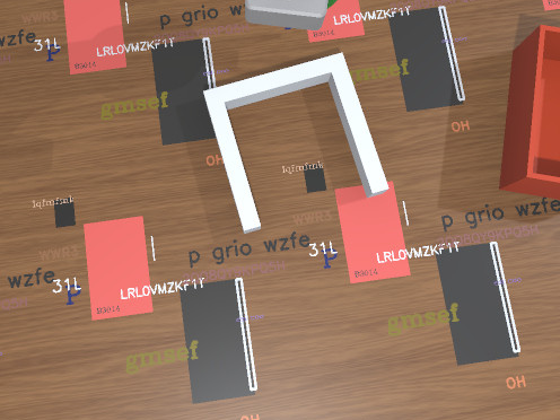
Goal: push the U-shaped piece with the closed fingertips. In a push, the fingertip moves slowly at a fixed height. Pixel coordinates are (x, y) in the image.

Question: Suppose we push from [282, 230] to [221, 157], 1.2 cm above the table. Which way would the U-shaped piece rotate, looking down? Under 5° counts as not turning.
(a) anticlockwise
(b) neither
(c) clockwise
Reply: c
